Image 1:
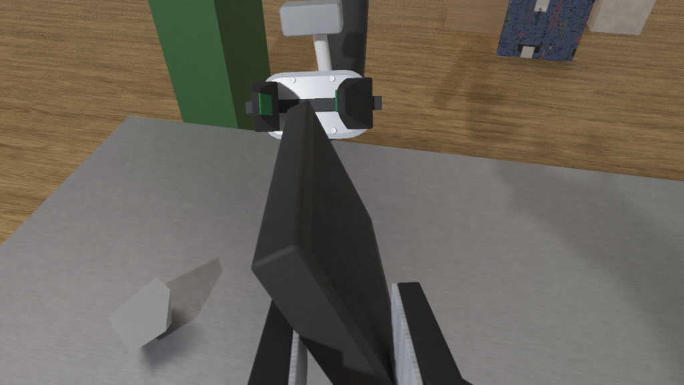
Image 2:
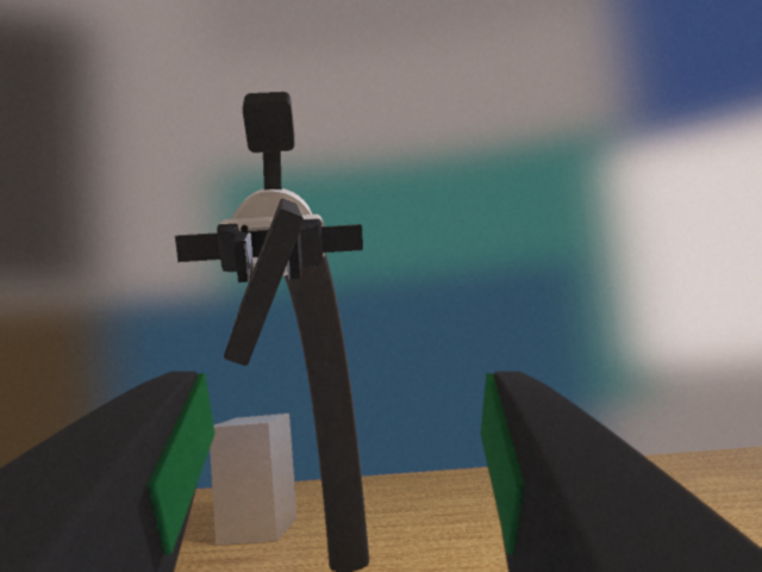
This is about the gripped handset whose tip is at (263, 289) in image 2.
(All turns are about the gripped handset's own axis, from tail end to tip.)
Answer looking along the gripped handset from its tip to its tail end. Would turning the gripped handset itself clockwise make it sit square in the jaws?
no
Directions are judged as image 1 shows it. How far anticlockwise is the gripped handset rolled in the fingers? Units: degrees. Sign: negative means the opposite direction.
+25
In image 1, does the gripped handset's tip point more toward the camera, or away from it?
away
